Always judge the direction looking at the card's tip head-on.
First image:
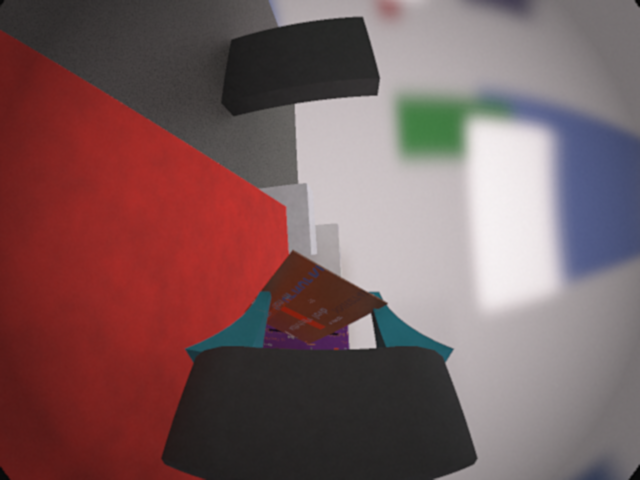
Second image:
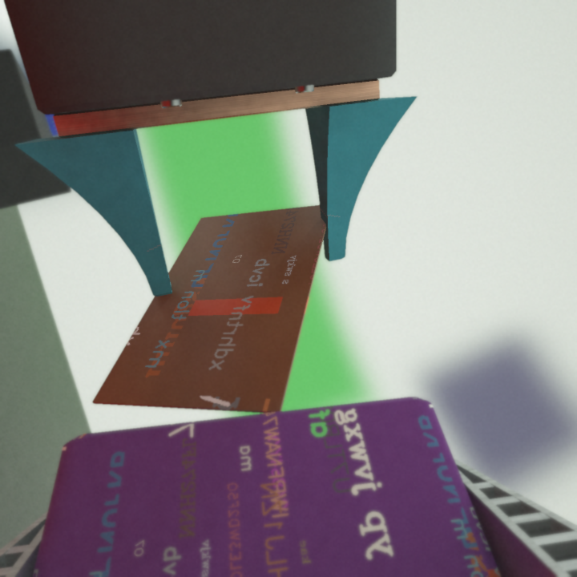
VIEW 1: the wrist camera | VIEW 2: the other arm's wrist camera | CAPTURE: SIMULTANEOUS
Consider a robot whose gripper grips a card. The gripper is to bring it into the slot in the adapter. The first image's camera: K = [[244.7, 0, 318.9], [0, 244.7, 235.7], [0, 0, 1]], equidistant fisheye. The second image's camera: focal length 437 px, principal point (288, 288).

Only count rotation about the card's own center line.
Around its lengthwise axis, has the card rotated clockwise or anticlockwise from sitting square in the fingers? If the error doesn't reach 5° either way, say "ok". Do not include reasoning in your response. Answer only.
anticlockwise
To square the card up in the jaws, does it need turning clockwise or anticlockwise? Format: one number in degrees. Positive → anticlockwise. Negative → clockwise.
-15.6
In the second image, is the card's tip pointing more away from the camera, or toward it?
toward
